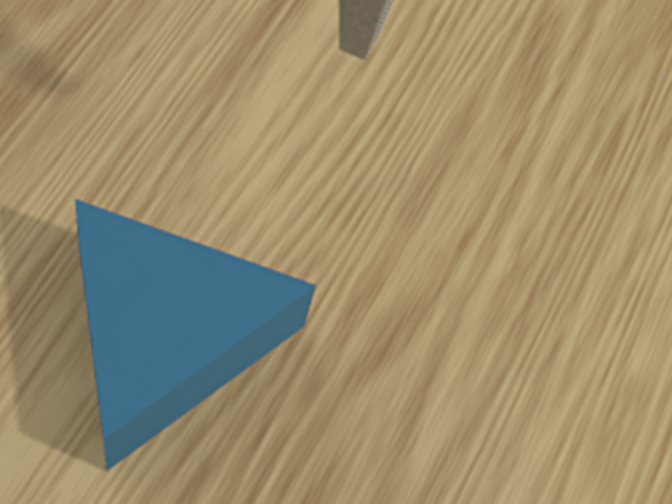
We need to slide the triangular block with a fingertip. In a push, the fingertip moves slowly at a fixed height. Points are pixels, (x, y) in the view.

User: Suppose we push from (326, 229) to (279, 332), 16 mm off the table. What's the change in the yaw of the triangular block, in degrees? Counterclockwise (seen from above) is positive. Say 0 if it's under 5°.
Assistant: -21
